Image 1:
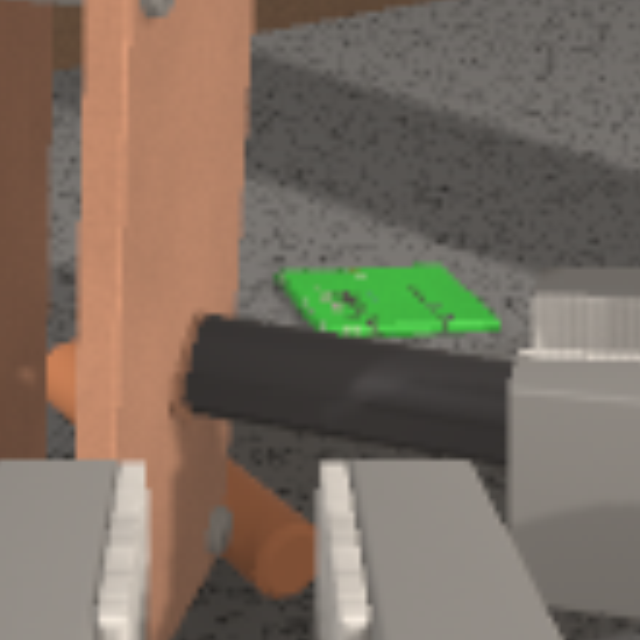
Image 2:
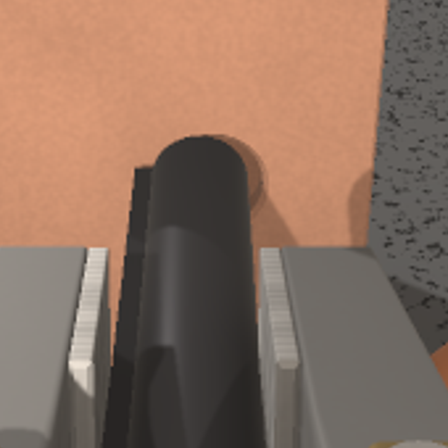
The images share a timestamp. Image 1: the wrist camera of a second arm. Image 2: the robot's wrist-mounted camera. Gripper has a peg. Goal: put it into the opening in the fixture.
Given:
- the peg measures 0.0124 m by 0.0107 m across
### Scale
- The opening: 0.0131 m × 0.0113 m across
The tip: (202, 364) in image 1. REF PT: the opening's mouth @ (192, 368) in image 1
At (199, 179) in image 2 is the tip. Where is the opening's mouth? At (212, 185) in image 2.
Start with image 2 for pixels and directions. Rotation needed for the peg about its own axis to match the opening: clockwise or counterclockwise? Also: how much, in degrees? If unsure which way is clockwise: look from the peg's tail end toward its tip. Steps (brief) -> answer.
Across its tip, its midline runs from (142, 179) to (255, 180)
Matched to the opening, that would run from (142, 178) to (255, 181)
So it's rolled about 1° counterclockwise
Answer: 1° clockwise
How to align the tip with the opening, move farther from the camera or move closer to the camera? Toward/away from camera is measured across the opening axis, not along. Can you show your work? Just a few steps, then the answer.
Image 2: tip at (199, 179), opening at (212, 185)
Image 1: tip at (202, 364), opening at (192, 368)
Let g be the gap along the axis, d the offset away from image 2's camera, and s the offset to the right in image 2
s ≈ -1.4 mm
In image 2 it looks -0.7 mm out along the axis: 0.46 g + 0.89 d + 0.01 s = -0.7
In image 1 it looks 0.9 mm out along the axis: 0.97 g + 0.11 d + 0.21 s = 0.9
Solving: g = 1.4 mm, d = -1.5 mm
Answer: Farther
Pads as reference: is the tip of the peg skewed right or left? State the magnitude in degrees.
1° right
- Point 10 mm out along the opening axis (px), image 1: (284, 383)
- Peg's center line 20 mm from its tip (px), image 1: (391, 395)
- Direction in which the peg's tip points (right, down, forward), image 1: [-0.96, -0.14, 0.24]
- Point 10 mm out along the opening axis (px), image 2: (214, 229)
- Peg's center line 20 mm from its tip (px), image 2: (198, 276)
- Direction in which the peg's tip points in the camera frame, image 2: [0.02, -0.38, 0.92]
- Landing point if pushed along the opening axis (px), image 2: (199, 173)
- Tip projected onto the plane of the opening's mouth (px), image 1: (189, 361)
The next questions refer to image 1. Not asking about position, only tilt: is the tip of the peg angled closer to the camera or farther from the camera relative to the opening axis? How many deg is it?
1° farther
